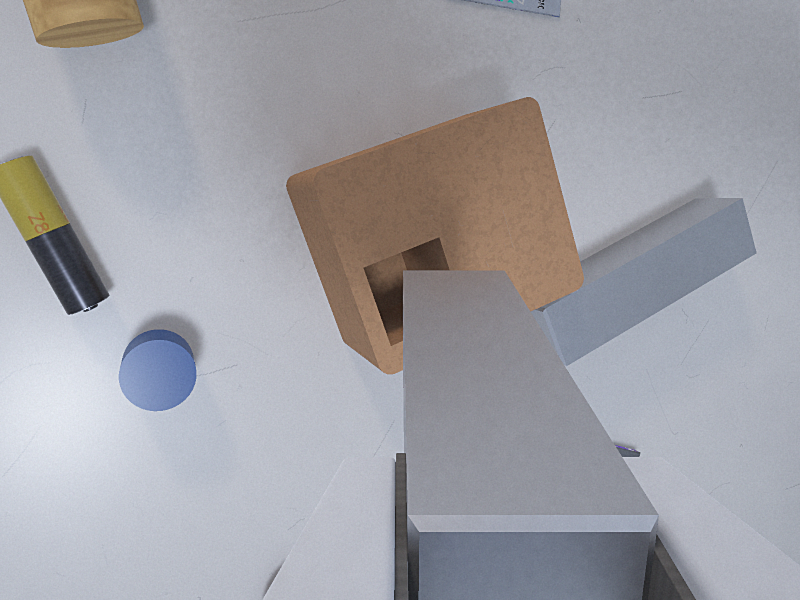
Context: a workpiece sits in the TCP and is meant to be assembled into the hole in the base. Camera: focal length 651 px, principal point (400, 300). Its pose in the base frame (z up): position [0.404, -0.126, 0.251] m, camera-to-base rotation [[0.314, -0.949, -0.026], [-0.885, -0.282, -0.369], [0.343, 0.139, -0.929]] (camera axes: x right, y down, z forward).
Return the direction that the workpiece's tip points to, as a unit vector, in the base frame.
[0.25, -0.27, -0.93]

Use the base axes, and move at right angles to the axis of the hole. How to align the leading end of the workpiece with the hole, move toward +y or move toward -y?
-y

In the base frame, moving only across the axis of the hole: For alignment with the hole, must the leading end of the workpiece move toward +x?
yes

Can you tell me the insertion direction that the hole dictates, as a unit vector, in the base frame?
[0.00, 0.00, -1.00]

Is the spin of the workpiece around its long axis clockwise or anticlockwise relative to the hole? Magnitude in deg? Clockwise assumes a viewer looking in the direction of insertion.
18° clockwise

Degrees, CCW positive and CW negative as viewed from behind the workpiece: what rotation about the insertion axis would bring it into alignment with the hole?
18°

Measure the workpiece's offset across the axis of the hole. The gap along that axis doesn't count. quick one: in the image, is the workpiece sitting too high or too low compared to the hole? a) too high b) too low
b

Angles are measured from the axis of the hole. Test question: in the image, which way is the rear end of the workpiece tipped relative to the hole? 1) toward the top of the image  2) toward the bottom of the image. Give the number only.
2

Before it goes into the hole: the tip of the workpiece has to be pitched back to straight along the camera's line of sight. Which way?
Toward the lens

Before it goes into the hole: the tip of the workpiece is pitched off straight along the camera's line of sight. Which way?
Away from the lens

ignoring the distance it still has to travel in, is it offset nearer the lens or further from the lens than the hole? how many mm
nearer the lens, 3.9 mm

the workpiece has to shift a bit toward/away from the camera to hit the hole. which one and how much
away, 3.9 mm

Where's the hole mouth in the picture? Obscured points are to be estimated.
(415, 291)

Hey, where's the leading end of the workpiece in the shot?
(452, 317)

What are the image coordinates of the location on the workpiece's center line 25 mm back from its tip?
(460, 350)

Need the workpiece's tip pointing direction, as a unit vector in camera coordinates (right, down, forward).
[0.00, -0.29, 0.96]

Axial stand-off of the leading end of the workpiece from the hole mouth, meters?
0.0397 m

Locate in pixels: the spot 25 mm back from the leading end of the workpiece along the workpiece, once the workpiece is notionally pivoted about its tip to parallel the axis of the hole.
(496, 334)

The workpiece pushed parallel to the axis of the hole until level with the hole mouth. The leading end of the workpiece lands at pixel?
(401, 297)

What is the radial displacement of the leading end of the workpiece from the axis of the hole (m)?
0.0050
